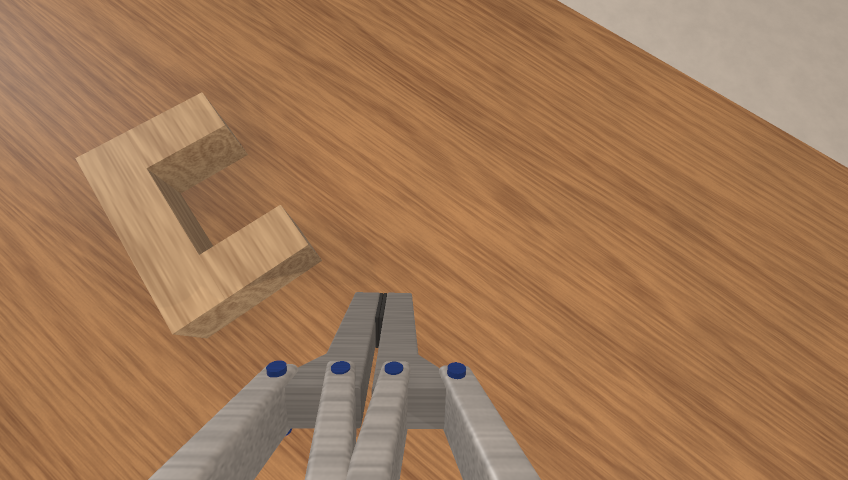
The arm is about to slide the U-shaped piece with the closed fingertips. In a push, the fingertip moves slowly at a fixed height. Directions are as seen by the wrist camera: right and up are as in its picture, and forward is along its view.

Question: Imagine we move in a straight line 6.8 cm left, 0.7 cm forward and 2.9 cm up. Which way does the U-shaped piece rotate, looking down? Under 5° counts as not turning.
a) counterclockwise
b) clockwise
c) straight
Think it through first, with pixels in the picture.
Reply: The push goes from (383, 307) to (211, 229).
In the picture, it goes mostly left.
The center of mass is at (193, 218). Projected to the push's height, it's at (188, 214).
The push's line passes through the center of mass.
Pushing left, through the center of mass, slides it with almost no turn.
Answer: c
